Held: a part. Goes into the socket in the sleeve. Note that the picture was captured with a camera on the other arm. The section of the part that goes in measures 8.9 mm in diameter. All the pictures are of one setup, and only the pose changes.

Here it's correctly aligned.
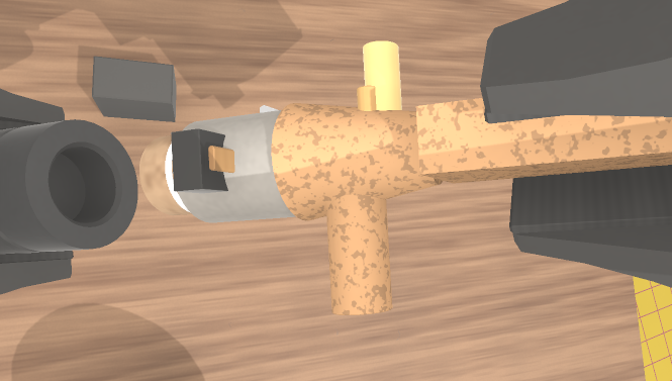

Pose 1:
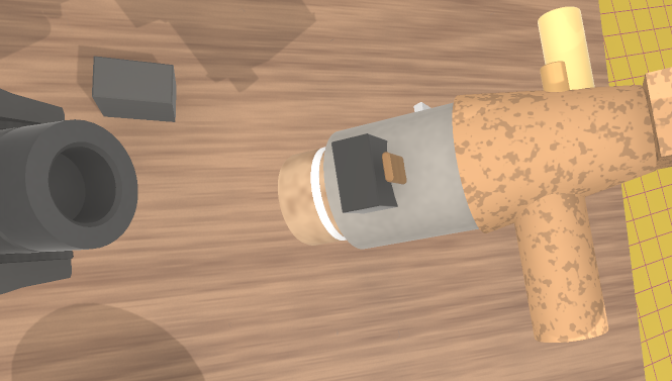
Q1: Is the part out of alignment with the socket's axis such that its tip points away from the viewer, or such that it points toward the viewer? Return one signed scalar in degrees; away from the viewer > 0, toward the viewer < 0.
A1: 0
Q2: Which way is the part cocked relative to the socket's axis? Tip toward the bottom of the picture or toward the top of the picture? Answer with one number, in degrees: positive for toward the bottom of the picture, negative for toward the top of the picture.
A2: 6
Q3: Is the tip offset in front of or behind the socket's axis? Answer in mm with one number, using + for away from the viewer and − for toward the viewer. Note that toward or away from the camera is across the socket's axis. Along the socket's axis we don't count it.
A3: -4.4
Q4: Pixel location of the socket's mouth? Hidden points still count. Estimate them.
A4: [87, 184]
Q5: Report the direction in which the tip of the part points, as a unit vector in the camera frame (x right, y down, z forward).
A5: [-0.94, 0.17, 0.30]

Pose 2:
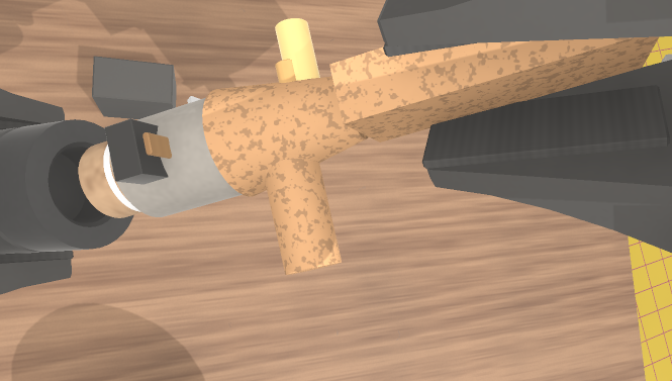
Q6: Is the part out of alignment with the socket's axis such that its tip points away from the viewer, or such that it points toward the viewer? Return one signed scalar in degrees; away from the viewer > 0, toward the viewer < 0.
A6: -6
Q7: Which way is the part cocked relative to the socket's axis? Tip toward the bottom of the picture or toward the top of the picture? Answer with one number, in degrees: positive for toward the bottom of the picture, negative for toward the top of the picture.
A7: 9
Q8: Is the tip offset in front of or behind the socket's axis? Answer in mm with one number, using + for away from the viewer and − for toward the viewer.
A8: 0.0
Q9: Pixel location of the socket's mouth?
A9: [87, 184]
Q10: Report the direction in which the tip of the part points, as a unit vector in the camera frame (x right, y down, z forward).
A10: [-0.95, 0.24, 0.20]

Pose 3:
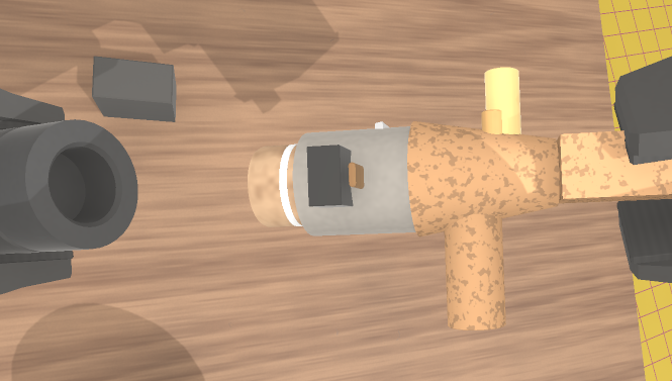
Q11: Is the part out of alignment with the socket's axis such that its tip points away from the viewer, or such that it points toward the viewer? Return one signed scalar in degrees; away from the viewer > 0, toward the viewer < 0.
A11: -8
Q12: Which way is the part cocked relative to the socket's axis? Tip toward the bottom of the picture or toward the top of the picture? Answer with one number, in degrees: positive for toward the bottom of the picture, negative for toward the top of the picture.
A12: -2
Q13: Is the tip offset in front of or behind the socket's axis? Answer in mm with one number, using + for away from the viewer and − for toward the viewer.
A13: 1.7
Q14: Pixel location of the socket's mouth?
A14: [87, 184]
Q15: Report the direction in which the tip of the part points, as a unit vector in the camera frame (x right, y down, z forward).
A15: [-0.99, 0.04, 0.14]

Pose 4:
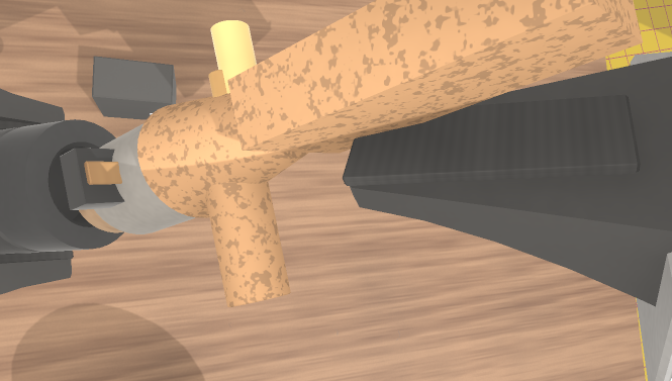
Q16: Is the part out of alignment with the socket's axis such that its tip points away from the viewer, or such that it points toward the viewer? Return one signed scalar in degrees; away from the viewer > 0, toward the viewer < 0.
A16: 16
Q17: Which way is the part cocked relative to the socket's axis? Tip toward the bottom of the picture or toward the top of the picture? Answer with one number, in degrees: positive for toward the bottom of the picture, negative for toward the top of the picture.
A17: 10
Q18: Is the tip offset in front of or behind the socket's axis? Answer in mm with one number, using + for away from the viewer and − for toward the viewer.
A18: 1.6
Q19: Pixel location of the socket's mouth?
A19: [87, 184]
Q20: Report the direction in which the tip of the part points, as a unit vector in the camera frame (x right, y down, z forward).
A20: [-0.81, 0.20, 0.54]

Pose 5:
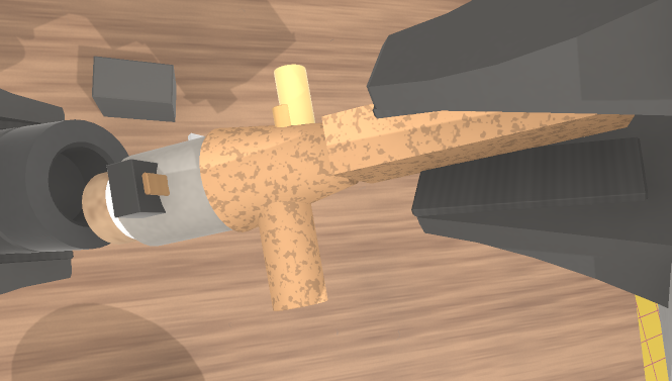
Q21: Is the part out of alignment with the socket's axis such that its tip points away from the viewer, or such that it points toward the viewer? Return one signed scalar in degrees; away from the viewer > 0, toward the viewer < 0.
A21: -4
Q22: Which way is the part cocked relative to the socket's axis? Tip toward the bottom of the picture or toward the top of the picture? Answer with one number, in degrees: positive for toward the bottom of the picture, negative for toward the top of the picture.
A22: 7
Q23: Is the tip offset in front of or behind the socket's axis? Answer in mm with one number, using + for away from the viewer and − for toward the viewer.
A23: 2.1
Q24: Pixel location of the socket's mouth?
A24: [87, 184]
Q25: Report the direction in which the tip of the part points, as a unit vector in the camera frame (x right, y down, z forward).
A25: [-0.95, 0.19, 0.23]

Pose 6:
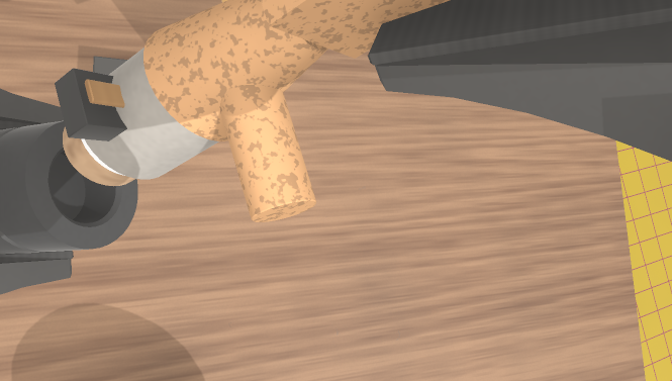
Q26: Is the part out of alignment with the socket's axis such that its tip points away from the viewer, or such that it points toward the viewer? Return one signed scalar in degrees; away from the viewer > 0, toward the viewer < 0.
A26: 8
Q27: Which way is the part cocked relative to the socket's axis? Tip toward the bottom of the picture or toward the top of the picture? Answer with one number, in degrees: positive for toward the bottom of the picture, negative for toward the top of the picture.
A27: 18
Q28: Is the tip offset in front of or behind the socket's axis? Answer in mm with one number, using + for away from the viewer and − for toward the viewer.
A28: -1.2
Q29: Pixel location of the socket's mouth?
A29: [87, 184]
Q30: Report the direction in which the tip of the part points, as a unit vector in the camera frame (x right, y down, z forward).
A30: [-0.83, 0.33, 0.44]

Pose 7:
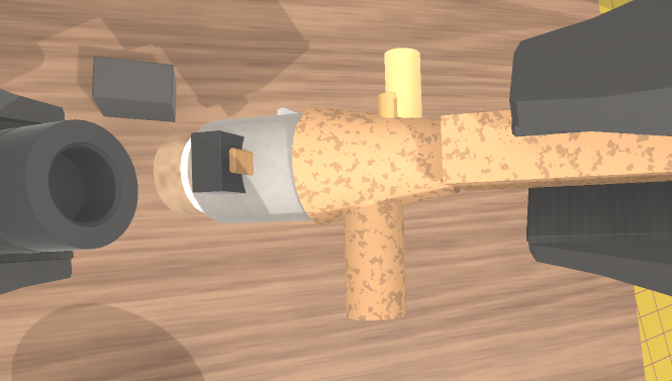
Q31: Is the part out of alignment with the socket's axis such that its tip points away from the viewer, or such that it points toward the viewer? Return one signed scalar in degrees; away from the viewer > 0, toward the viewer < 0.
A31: -1
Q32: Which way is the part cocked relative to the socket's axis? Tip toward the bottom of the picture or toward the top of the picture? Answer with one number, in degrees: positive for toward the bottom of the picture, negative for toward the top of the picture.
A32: -2
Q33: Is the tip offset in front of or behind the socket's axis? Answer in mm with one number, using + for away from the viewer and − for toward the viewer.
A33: 0.0
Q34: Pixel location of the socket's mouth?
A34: [87, 184]
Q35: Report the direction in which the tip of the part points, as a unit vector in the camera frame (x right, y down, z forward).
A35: [-0.97, 0.03, 0.26]
